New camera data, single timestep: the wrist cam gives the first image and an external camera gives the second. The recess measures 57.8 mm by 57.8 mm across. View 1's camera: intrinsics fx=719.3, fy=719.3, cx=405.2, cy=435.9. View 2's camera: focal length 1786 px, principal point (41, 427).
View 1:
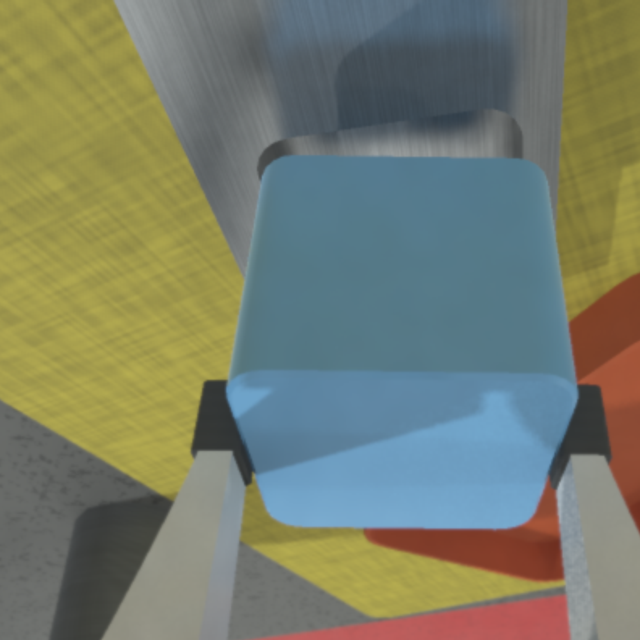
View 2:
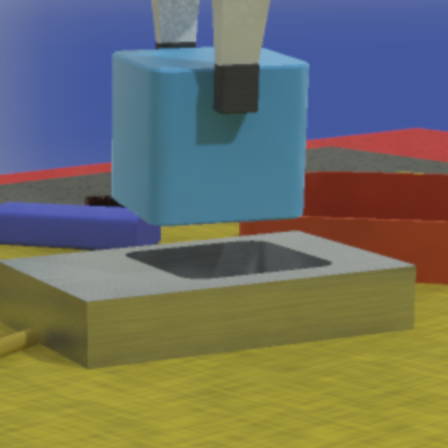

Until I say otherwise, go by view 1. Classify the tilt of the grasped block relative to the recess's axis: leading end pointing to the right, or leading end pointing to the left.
right
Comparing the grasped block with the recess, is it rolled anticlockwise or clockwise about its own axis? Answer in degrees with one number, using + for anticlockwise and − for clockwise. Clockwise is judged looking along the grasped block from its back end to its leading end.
-9
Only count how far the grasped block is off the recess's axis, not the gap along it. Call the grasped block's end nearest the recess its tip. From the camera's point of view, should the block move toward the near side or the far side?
Toward the far side.
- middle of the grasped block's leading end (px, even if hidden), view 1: (403, 261)
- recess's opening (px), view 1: (401, 230)
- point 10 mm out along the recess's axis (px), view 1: (403, 260)
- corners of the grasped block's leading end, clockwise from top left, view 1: (261, 155), (548, 159), (509, 341), (295, 338)
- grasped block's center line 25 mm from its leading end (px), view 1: (402, 353)
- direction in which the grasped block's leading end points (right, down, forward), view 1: [0.01, -0.85, 0.52]
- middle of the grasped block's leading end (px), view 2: (205, 206)
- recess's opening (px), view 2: (226, 258)
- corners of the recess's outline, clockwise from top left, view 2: (116, 253), (259, 238), (342, 264), (190, 281)
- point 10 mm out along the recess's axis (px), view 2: (226, 230)
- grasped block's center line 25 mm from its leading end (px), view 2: (206, 134)
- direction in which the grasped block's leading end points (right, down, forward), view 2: [0.01, 0.95, 0.32]
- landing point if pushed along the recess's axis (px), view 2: (204, 260)
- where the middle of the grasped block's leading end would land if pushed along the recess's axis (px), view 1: (400, 203)
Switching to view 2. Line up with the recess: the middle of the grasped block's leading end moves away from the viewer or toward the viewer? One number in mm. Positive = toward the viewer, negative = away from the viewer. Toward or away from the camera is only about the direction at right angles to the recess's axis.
-3
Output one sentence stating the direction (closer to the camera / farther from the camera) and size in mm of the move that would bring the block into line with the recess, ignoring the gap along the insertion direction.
Move it 3 mm farther from the camera.
